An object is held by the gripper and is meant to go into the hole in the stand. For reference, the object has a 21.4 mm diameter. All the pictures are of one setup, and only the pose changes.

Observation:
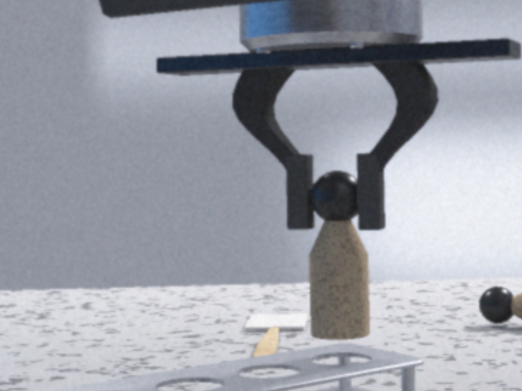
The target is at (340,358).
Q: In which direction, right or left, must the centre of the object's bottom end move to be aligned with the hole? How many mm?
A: 0 mm
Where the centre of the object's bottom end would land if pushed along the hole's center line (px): (340,358)
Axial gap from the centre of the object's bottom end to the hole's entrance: 8 mm

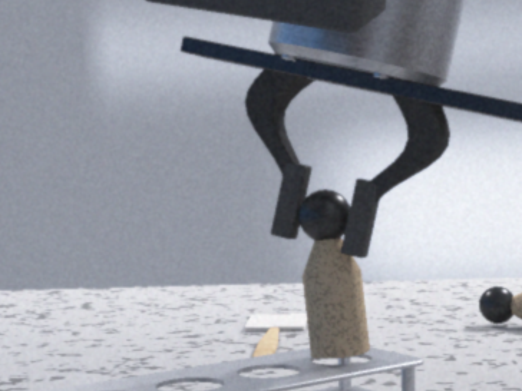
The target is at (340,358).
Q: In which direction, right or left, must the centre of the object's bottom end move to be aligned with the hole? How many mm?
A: 0 mm
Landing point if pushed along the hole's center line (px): (340,358)
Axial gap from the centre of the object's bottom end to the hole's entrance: 2 mm

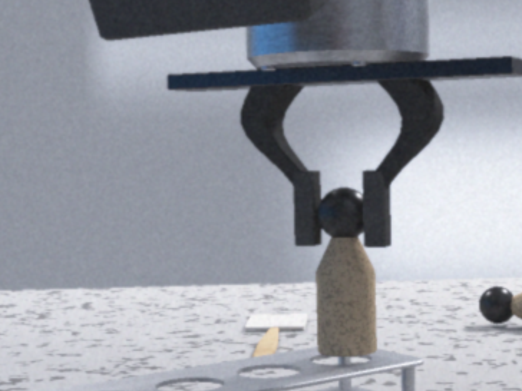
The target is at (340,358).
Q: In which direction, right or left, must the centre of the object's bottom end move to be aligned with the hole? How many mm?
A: Left, 2 mm
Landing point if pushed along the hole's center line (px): (347,357)
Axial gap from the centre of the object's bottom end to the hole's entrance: 2 mm

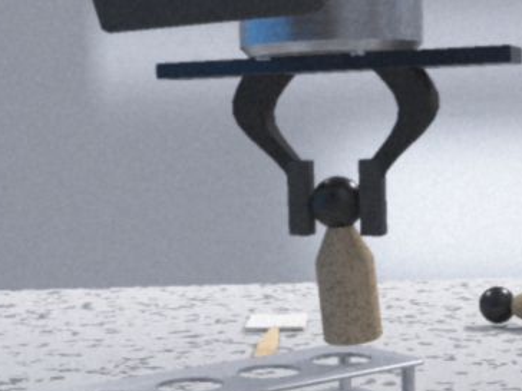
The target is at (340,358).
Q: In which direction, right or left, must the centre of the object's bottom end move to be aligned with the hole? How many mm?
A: Left, 5 mm
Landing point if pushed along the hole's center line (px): (353,356)
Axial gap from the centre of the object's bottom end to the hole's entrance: 7 mm

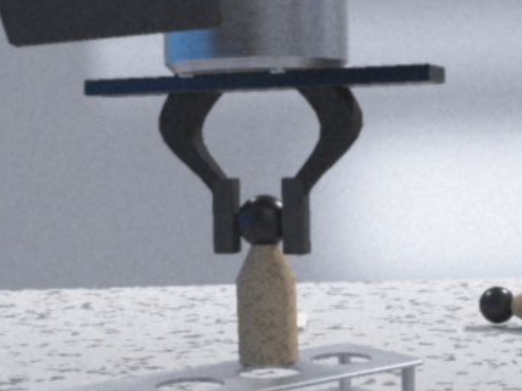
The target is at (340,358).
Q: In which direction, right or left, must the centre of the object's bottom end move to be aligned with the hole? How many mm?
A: Right, 26 mm
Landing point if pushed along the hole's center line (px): (268,361)
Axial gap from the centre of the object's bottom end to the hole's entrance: 1 mm

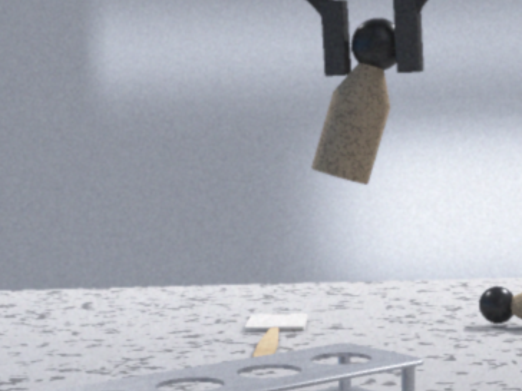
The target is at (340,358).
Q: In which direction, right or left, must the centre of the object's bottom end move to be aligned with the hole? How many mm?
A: Left, 1 mm
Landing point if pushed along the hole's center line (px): (343,357)
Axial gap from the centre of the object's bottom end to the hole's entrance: 65 mm

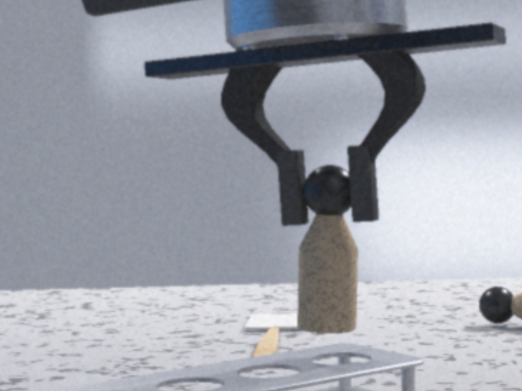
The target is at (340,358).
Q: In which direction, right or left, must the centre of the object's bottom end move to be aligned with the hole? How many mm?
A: Right, 5 mm
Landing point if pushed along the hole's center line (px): (327,357)
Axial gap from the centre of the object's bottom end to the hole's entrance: 11 mm
